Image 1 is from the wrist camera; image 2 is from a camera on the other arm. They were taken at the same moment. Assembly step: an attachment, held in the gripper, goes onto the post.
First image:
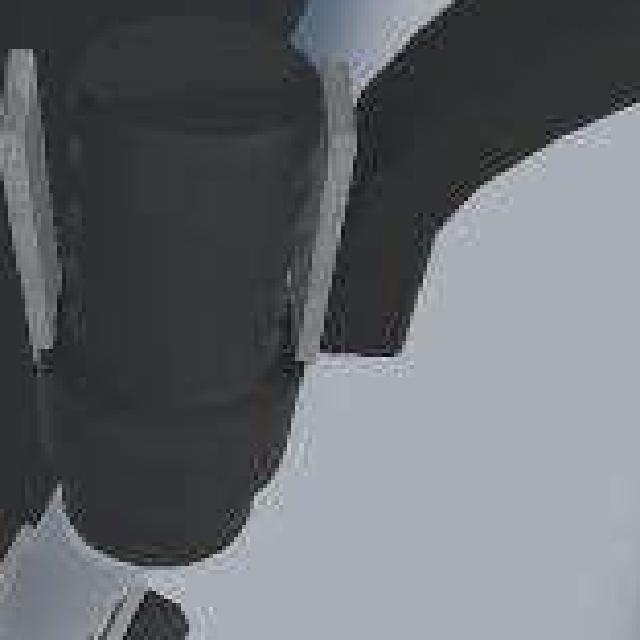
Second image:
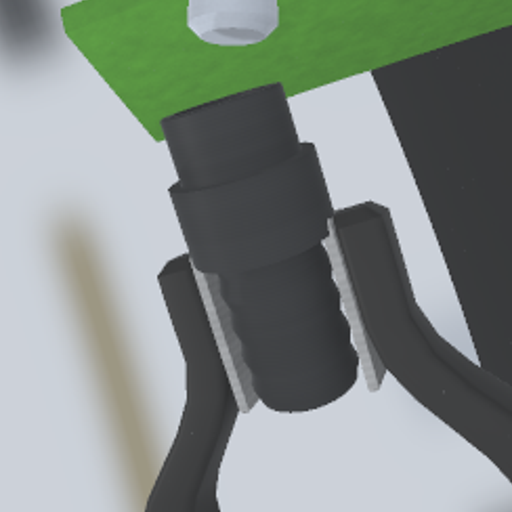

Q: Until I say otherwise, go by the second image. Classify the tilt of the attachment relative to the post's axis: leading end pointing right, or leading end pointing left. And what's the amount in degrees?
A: left, 18°

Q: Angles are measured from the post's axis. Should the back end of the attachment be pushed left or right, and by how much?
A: Left, 18°

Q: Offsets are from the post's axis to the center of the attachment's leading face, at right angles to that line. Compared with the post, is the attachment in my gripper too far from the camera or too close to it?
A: It's too close to the camera.

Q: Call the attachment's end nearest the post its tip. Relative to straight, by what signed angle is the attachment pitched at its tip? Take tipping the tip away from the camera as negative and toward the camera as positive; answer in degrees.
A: +13°

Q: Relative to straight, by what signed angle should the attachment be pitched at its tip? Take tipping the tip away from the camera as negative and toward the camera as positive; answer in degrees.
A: -13°

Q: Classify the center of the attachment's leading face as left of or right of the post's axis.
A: left
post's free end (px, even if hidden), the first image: (123, 501)
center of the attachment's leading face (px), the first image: (156, 492)
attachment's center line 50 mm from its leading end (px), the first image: (200, 74)
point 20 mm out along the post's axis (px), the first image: (172, 435)
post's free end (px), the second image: (232, 37)
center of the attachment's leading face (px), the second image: (220, 100)
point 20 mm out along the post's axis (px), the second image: (232, 162)
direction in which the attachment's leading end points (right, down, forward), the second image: [-0.30, -0.94, -0.14]
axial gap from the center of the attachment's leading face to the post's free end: 11 mm
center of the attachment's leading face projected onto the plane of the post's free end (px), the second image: (220, 33)
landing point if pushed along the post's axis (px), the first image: (132, 523)

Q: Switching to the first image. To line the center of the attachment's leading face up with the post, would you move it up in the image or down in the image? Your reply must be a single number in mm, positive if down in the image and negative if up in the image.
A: -2

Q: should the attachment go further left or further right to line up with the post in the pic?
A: further left

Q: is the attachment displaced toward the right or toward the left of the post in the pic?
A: toward the right
